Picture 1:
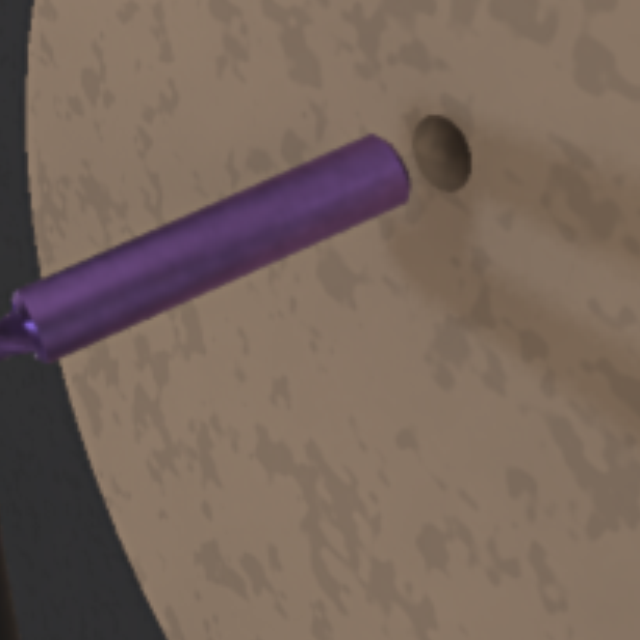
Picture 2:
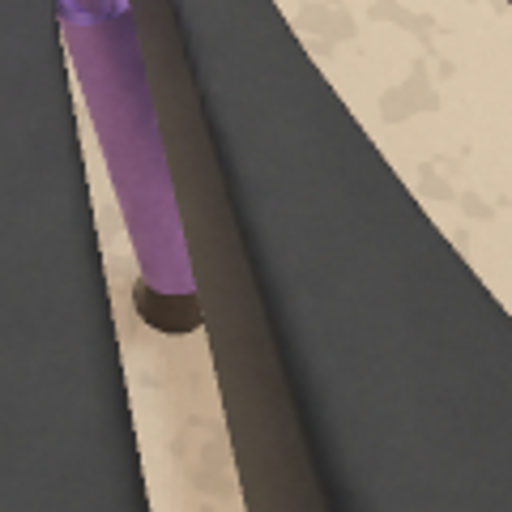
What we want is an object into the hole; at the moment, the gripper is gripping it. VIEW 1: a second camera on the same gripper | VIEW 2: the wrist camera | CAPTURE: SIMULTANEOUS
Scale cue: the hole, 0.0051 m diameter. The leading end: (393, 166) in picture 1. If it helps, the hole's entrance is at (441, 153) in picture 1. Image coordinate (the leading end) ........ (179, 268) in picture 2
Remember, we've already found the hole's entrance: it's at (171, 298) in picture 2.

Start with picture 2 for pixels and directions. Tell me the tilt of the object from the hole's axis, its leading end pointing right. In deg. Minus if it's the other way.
19.9

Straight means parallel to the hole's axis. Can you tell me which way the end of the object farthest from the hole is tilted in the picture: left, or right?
Left

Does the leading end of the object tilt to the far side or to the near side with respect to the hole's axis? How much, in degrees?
near side, 4.4°

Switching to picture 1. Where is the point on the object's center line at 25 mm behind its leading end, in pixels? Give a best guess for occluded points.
(28, 328)

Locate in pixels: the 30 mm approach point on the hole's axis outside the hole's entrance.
(27, 268)

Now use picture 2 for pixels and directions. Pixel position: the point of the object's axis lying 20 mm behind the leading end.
(111, 51)

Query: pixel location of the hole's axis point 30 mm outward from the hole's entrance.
(241, 32)

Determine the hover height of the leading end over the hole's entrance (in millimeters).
3.9 mm

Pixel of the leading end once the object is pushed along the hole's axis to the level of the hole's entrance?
(171, 298)

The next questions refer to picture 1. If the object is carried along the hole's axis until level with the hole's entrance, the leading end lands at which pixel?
(440, 152)
